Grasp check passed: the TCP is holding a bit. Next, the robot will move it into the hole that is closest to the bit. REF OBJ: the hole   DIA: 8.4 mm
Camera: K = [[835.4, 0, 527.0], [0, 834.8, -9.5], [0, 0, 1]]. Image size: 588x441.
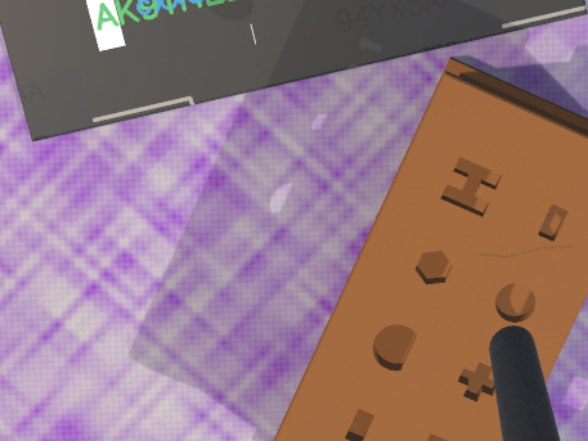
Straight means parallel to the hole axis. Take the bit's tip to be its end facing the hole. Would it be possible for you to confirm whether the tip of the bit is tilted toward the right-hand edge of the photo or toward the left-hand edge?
It is tilted toward the left-hand edge.
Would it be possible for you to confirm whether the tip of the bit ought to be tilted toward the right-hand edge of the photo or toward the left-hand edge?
It ought to be tilted toward the right-hand edge.
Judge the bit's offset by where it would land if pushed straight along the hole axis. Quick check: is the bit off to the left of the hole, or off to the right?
It's off to the left.
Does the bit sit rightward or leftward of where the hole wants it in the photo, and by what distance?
Leftward, 1.2 mm
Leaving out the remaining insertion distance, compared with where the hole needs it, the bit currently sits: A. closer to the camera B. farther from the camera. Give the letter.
A
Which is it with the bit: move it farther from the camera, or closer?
Move it farther from the camera, 3.6 mm.
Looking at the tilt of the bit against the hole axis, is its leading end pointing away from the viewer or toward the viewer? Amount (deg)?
toward, 1°
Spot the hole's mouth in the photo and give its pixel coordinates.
(515, 302)
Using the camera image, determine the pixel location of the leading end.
(511, 345)
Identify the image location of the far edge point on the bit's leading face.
(512, 362)
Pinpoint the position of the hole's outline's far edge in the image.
(516, 322)
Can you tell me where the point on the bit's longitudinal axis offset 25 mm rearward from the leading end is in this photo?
(529, 430)
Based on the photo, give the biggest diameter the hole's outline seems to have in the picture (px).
40 px
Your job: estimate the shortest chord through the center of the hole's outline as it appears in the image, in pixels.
39 px
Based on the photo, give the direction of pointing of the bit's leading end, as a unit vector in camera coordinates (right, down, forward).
[-0.12, -0.08, 0.99]
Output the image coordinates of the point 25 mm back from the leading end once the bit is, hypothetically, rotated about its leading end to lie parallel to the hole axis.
(516, 428)
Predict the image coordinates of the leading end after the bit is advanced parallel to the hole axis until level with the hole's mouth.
(508, 286)
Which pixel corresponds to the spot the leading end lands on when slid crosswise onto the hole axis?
(519, 364)
